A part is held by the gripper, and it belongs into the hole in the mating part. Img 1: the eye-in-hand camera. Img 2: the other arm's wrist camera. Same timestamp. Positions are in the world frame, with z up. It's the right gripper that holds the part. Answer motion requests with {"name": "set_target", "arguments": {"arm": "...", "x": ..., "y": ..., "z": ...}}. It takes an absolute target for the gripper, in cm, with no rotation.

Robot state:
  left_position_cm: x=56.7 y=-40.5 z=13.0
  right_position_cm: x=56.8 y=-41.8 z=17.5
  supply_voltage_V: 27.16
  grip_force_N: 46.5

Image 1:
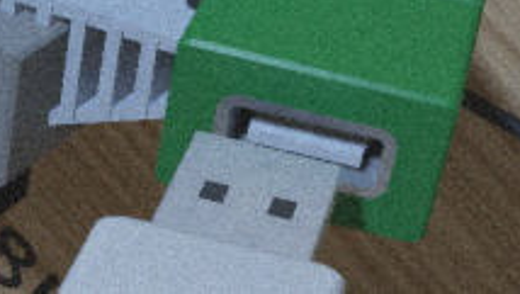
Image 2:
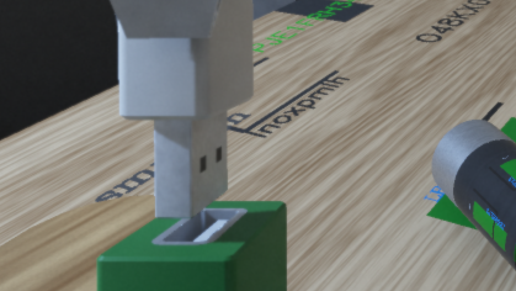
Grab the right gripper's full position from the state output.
x=56.8 y=-41.8 z=17.5

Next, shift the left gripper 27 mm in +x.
{"name": "set_target", "arguments": {"arm": "left", "x": 59.4, "y": -40.5, "z": 13.0}}
